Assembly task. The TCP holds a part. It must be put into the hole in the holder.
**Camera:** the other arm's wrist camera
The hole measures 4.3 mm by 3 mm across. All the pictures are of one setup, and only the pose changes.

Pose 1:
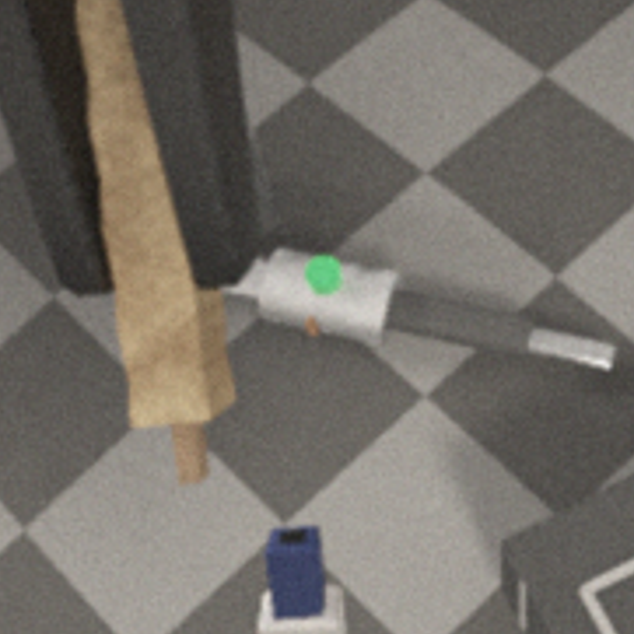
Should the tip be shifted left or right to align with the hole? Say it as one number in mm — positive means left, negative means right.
-10

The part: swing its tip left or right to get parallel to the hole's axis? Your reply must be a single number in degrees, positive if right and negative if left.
0

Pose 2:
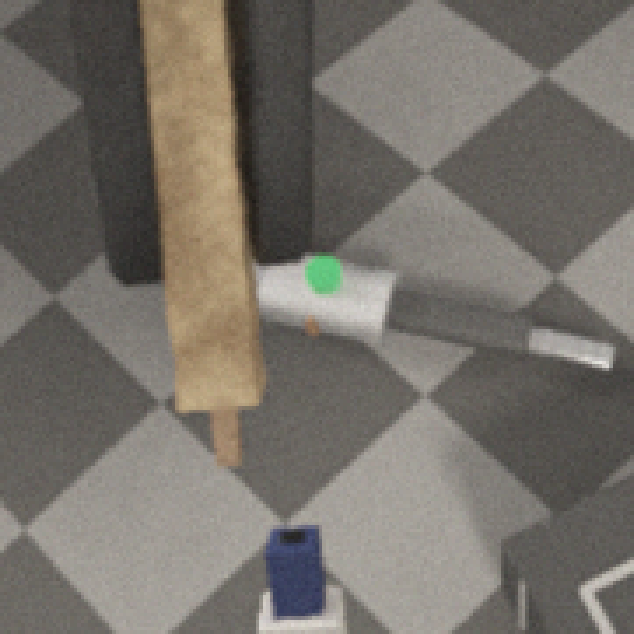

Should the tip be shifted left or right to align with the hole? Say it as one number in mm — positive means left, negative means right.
-6

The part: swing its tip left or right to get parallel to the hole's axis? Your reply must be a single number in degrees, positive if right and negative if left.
1

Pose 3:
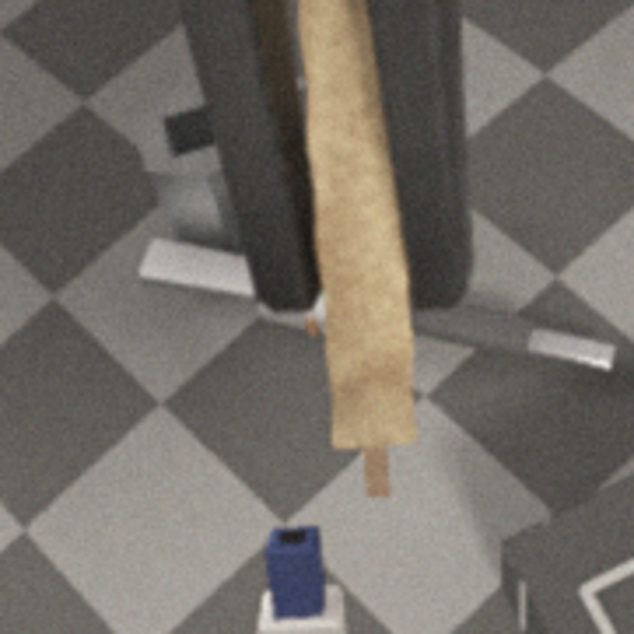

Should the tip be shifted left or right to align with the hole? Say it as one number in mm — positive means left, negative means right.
9

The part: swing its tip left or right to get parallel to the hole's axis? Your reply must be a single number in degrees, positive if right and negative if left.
1

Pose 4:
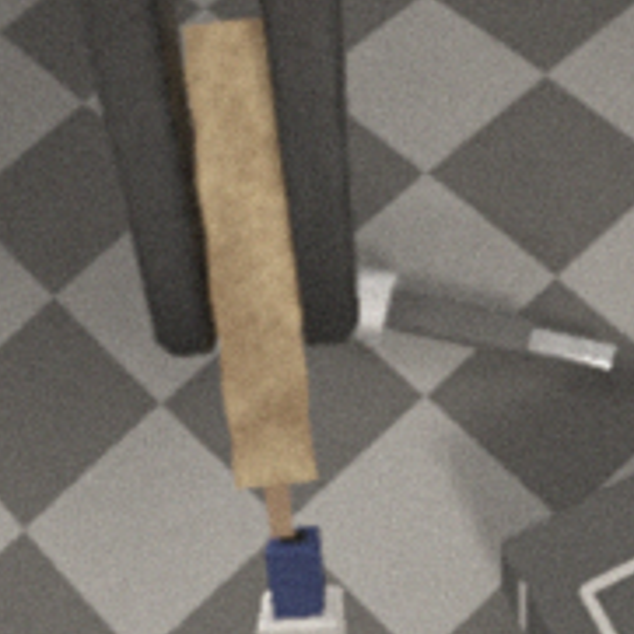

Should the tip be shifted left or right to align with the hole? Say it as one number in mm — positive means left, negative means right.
-1

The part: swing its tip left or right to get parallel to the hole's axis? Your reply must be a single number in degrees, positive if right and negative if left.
0

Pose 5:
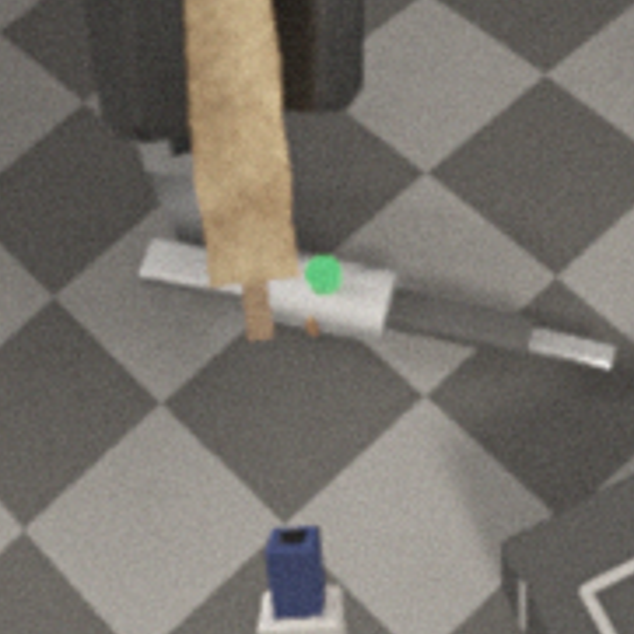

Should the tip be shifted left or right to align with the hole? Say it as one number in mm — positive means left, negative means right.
-1

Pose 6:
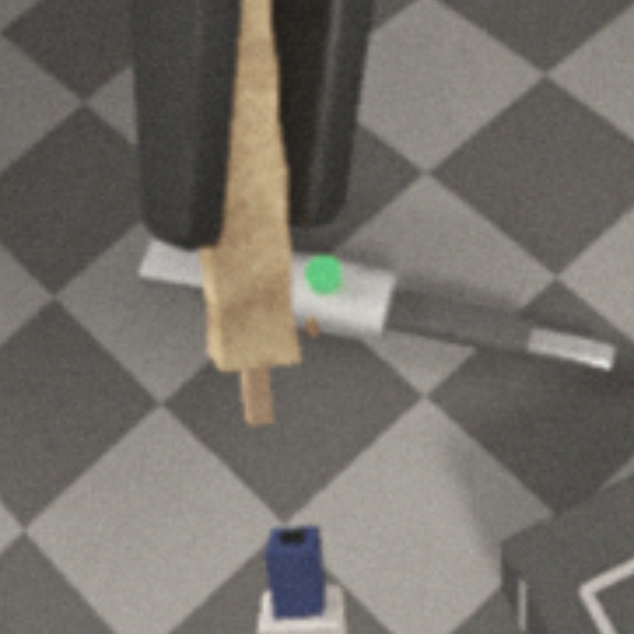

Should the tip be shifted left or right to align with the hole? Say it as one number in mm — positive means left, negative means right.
-2

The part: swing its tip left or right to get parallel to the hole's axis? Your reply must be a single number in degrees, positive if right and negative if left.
1

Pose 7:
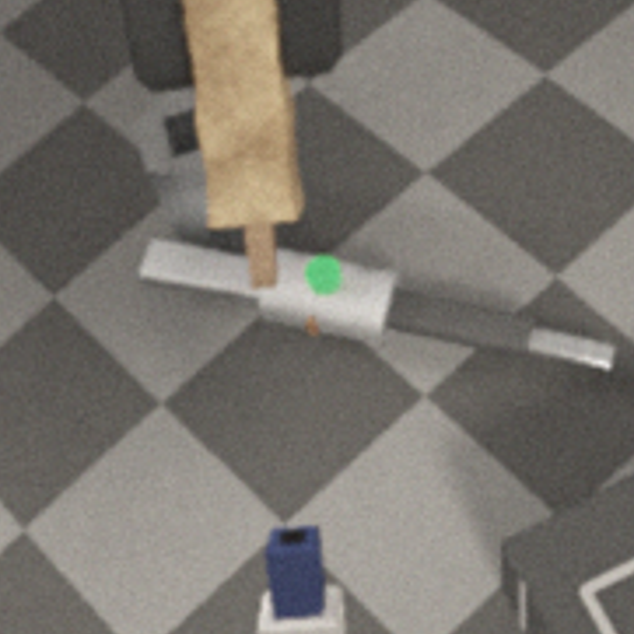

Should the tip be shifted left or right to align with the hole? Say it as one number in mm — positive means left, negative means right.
0

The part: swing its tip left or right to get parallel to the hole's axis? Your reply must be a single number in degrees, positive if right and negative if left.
0

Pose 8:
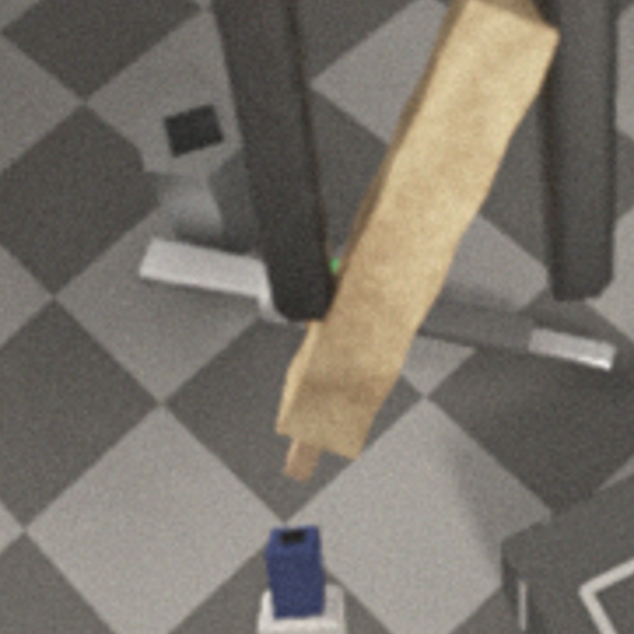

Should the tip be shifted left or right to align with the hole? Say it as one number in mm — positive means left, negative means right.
1

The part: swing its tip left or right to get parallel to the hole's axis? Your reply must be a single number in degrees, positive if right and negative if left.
24
